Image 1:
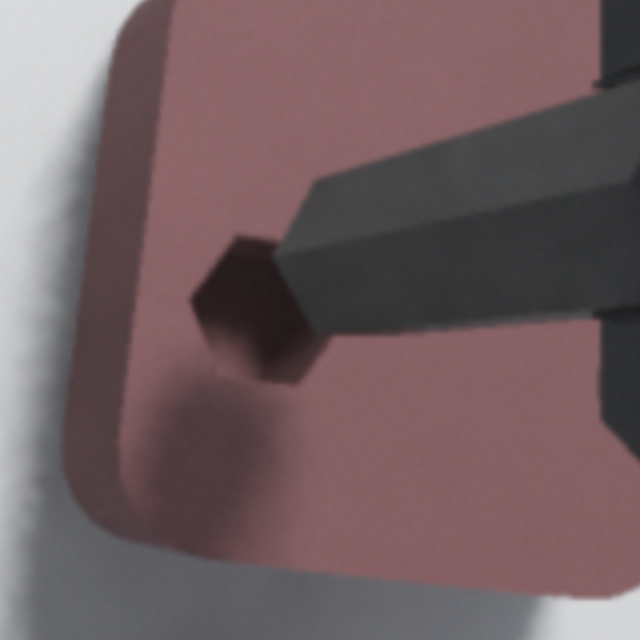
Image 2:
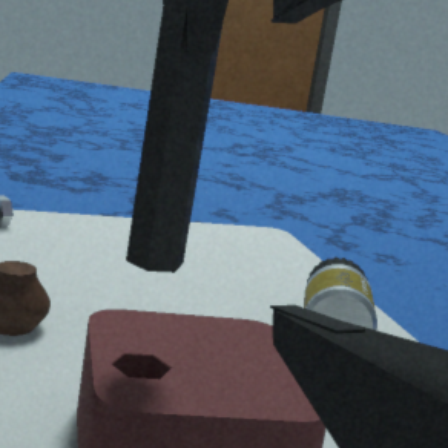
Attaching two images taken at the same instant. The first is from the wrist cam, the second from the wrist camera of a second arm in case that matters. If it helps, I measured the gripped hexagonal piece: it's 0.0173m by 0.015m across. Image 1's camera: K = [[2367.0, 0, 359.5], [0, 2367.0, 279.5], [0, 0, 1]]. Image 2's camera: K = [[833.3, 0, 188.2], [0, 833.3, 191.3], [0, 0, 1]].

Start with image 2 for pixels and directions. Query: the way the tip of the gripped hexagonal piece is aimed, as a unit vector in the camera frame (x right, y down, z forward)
[-0.16, 0.96, 0.23]
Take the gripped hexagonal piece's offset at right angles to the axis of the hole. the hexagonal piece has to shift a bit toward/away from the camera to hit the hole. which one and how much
toward, 4 mm
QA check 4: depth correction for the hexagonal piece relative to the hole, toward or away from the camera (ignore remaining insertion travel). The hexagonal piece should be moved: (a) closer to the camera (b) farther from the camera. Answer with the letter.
a
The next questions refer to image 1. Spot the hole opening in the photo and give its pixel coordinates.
[267, 311]
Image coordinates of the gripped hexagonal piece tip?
[357, 257]
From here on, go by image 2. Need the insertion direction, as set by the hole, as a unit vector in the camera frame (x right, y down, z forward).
[-0.15, 0.96, 0.23]
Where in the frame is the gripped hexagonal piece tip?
[154, 263]
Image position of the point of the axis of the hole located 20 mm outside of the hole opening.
[150, 301]
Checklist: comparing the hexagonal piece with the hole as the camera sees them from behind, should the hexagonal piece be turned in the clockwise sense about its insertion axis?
Yes
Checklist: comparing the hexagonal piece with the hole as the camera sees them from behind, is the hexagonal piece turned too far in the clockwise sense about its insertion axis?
No
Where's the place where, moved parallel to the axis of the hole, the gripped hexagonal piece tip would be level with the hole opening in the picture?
[140, 359]
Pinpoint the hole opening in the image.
[141, 365]
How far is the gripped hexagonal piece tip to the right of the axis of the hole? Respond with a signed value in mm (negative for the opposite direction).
-1
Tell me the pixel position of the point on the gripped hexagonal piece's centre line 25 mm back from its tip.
[167, 179]
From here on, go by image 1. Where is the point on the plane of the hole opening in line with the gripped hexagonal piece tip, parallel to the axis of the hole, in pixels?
[272, 275]
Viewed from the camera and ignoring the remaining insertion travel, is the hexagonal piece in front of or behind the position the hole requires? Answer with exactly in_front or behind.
behind
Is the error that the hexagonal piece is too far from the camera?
Yes
